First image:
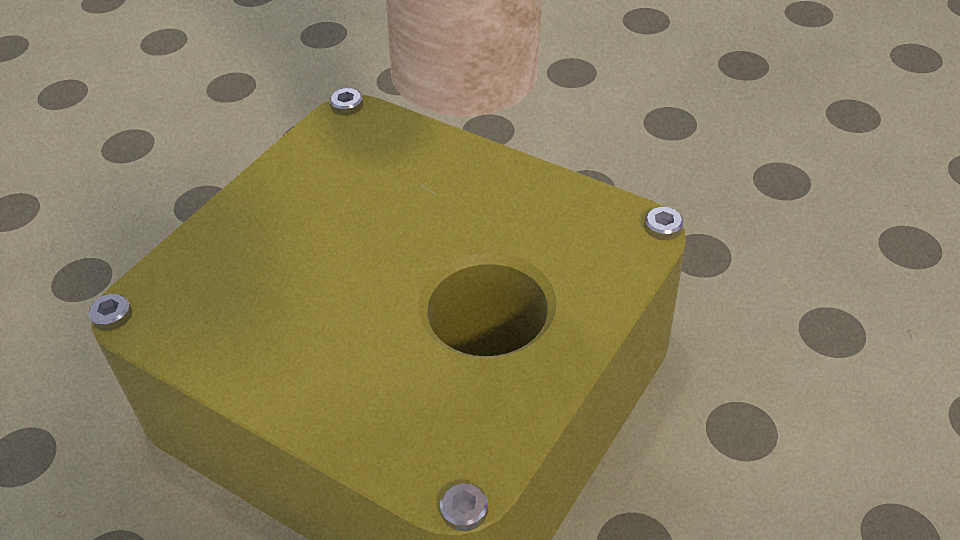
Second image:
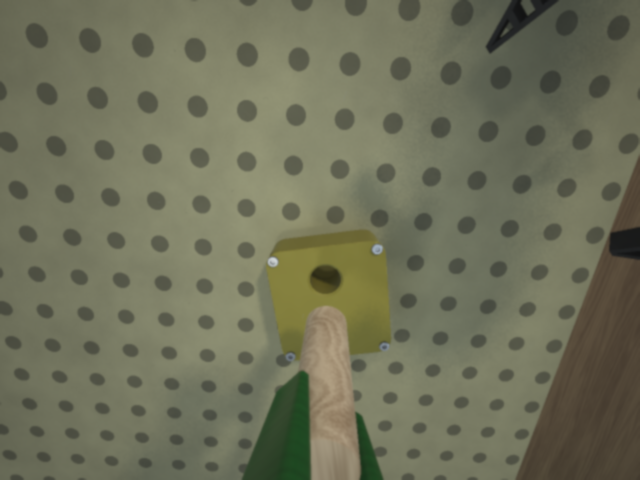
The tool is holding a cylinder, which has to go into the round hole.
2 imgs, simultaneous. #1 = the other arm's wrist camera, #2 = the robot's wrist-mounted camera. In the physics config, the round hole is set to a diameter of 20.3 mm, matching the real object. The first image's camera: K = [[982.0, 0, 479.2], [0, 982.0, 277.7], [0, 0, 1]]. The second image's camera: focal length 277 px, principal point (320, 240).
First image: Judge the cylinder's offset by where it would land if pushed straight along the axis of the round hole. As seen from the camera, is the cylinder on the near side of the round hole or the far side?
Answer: far
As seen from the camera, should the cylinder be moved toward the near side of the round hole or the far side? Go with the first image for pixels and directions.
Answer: near
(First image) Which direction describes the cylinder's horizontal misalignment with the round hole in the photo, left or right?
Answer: Left
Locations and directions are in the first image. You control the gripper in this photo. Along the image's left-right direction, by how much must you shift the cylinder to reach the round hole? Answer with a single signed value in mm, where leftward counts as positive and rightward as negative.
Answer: -1 mm
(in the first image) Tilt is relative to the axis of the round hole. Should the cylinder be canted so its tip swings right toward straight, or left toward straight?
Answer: Right
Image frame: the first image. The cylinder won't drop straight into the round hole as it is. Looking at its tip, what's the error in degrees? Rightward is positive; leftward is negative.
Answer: -3°
